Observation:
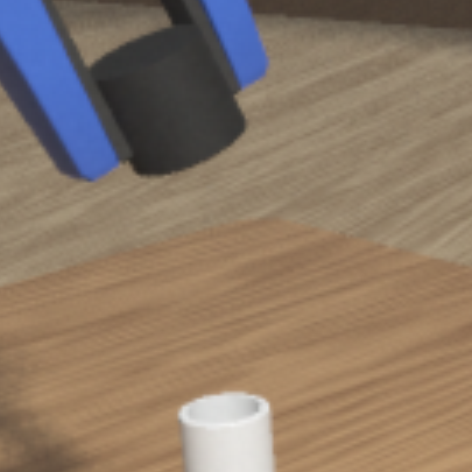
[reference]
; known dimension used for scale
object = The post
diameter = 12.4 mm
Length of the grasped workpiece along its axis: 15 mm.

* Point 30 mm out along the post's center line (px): [206, 203]

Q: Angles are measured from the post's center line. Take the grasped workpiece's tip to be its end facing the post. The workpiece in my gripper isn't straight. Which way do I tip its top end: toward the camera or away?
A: Away from the camera.

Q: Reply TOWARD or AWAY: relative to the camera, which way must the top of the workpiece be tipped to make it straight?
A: AWAY
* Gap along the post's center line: 37.1 mm
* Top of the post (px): [224, 409]
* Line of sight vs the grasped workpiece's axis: 73.0°
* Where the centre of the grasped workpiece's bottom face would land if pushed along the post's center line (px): [214, 401]

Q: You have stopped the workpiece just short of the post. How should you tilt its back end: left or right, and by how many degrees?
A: Right, 20.4°

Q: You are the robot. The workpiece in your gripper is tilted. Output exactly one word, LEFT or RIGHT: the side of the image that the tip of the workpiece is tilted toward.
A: RIGHT
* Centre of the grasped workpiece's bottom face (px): [191, 148]
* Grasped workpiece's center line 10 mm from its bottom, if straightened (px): [185, 75]
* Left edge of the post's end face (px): [178, 413]
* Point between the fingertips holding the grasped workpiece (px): [172, 125]

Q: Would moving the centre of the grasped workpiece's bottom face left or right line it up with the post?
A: Right

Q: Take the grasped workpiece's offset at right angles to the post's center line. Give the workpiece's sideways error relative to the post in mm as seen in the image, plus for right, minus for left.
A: -1.2 mm

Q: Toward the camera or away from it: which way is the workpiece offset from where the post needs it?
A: Away

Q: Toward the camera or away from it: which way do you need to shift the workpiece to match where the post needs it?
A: Toward
